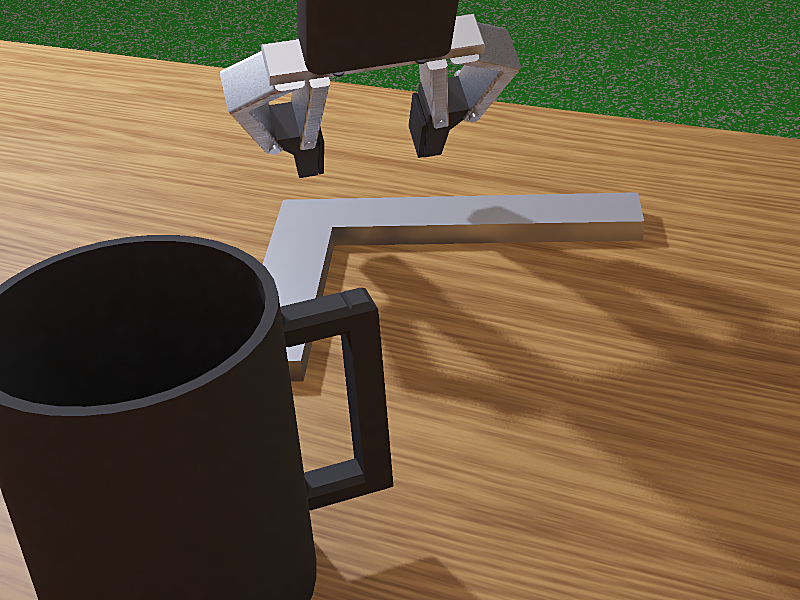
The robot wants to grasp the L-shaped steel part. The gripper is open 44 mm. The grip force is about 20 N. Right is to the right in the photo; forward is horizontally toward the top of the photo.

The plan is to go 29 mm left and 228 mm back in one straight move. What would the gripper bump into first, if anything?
The mug
